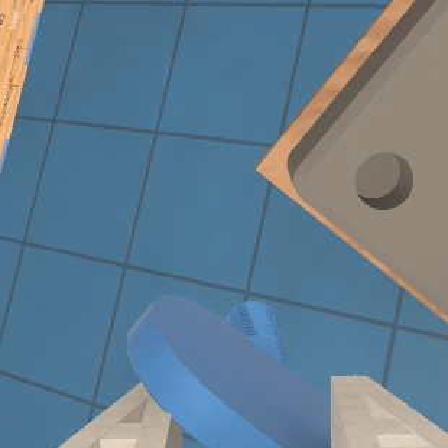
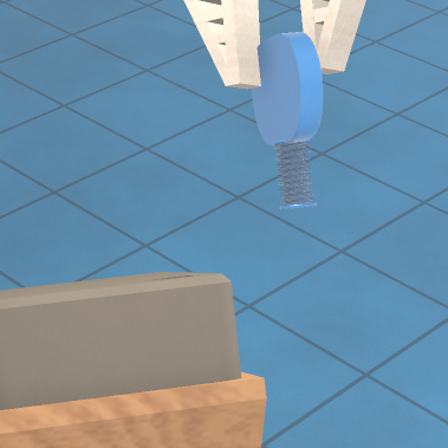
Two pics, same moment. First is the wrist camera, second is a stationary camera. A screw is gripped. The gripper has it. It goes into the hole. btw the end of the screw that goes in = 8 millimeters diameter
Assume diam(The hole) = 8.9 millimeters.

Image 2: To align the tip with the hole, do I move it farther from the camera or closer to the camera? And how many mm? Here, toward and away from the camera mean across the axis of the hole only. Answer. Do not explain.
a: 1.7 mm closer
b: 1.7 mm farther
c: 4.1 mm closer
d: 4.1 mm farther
c
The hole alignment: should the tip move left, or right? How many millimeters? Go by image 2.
27.4 mm left
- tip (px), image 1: [252, 326]
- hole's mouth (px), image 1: [384, 181]
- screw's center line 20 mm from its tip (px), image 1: [253, 386]
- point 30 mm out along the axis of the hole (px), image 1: [432, 223]
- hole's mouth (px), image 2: [172, 277]
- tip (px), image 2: [298, 207]
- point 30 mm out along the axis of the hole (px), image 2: [156, 133]
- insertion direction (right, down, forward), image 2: [0.11, 0.99, 0.03]
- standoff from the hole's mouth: 11.6 mm
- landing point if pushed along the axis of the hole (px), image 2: [304, 263]
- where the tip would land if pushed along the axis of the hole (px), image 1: [251, 300]
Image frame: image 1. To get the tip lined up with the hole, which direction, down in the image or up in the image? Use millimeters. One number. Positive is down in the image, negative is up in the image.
-19.1
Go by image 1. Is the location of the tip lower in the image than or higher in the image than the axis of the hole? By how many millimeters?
19.1 mm lower
